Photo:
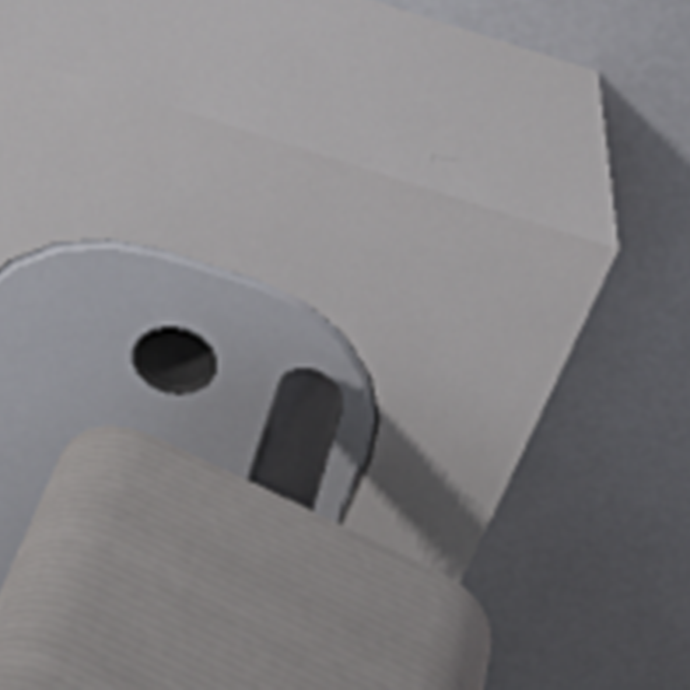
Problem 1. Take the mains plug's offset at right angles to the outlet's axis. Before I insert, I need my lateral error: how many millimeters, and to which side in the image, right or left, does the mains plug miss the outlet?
8.7 mm, right
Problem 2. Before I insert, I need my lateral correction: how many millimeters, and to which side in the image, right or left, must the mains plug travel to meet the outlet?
8.7 mm, left
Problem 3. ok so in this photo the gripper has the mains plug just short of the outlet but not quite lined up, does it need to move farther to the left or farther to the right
farther to the left
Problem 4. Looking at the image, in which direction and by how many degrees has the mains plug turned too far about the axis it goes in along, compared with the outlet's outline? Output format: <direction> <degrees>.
clockwise 2
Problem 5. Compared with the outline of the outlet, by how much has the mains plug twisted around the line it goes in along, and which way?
Clockwise, 2°.
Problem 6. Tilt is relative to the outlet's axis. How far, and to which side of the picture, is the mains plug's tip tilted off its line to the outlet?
9° to the right
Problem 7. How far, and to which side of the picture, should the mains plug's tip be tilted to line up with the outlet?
9° to the left
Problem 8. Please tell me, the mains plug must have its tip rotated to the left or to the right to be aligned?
To the left.
